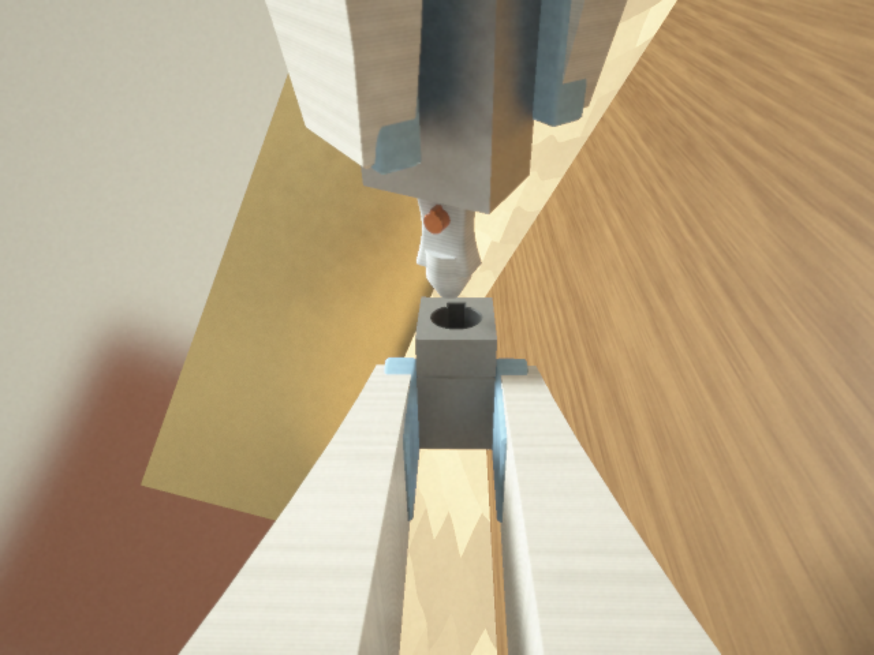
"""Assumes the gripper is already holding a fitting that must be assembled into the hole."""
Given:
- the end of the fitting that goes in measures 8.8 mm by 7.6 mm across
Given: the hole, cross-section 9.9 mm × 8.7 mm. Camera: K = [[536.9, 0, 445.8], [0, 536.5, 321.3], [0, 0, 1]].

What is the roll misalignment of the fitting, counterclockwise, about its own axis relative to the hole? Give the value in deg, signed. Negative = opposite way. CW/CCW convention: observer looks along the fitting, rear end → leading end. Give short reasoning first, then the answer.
Across its leading end, its midline runs from [440, 289] to [459, 295]
Matched to the hole, that would run from [438, 292] to [460, 292]
So it's rolled about 28° clockwise
So: -28

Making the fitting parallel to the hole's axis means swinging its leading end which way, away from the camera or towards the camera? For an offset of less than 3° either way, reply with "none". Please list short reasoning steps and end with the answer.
If it were straight, the fitting would be seen about 65° from end-on
It's seen about 54° from end-on
Its rear end leans 65 - 54 = 11° towards the camera, so its leading end points away from the camera
So: Towards
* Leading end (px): [449, 292]
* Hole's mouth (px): [456, 316]
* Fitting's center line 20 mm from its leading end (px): [447, 182]
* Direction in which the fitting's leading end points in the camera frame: [0.02, 0.78, 0.62]
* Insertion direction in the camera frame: [0.01, 0.88, 0.48]
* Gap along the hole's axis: 4.9 mm
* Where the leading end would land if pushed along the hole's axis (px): [449, 317]
